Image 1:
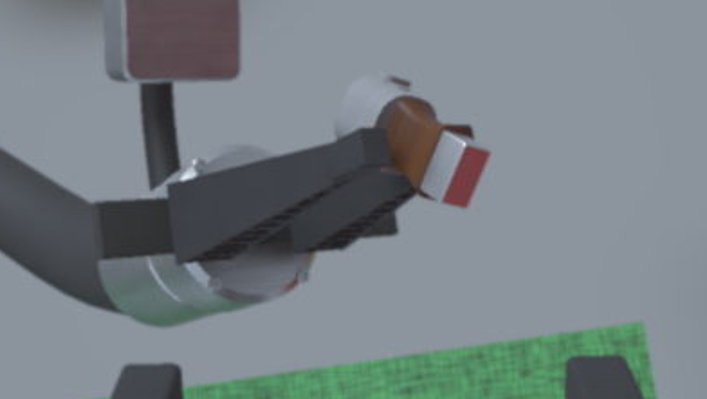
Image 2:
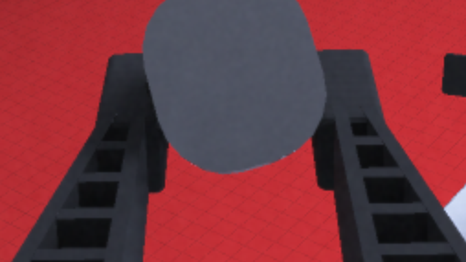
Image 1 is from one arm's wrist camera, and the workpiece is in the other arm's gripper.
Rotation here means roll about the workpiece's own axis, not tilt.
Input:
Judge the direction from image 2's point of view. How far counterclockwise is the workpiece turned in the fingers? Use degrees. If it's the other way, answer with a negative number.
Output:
15

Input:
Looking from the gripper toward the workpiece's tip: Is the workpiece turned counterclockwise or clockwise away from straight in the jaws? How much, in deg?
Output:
counterclockwise, 15 deg

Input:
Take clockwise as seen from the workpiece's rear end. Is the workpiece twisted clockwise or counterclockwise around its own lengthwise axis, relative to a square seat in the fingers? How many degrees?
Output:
counterclockwise, 15 deg

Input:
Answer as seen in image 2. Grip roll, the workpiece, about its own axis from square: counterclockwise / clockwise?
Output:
counterclockwise
